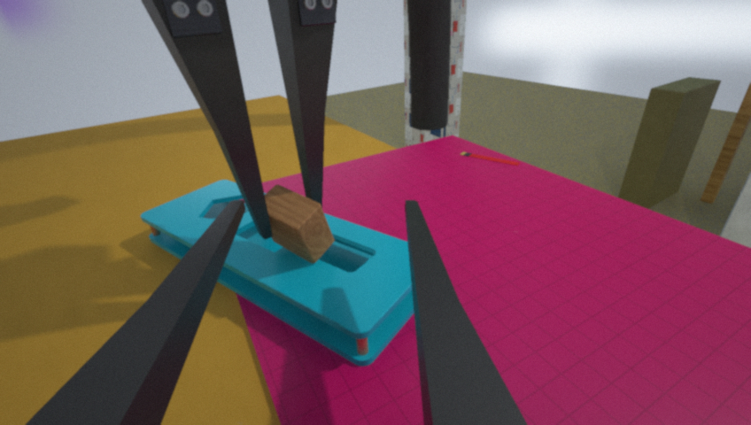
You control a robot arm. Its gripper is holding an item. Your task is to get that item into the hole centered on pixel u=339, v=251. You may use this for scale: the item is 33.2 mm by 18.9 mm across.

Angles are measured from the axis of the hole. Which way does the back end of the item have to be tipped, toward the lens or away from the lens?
Away from the lens
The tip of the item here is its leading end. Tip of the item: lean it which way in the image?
Left
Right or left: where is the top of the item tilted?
left
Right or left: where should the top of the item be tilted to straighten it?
right
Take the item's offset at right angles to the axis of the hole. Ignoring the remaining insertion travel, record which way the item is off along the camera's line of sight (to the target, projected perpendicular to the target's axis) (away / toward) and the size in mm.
Away, 8 mm
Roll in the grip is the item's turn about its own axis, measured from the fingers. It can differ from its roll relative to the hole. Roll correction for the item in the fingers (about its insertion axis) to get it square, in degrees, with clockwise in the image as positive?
16.4°
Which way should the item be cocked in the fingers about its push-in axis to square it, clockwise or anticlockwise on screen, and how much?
clockwise, 16.4°
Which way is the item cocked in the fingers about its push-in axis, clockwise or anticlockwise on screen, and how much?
anticlockwise, 16.4°
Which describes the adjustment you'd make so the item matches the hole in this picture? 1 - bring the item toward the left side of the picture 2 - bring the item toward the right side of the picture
2
